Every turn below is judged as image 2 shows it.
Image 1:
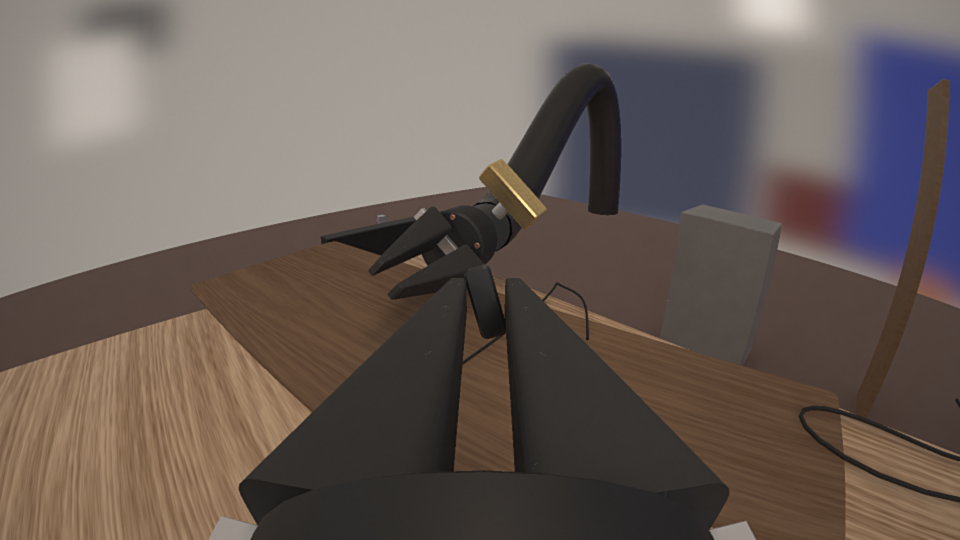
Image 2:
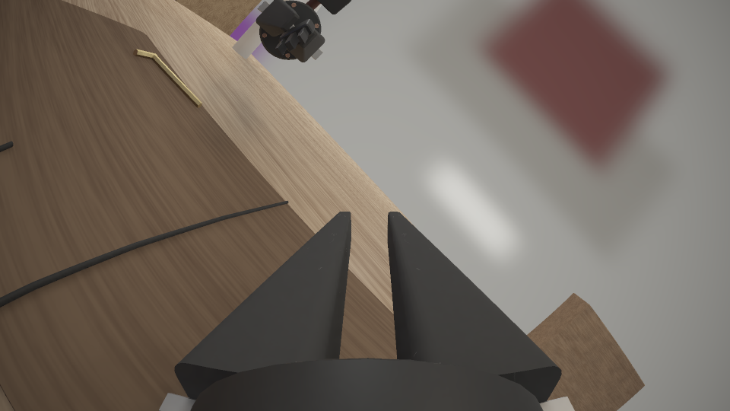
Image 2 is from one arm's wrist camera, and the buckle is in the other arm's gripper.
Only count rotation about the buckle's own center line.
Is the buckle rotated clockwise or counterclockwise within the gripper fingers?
clockwise
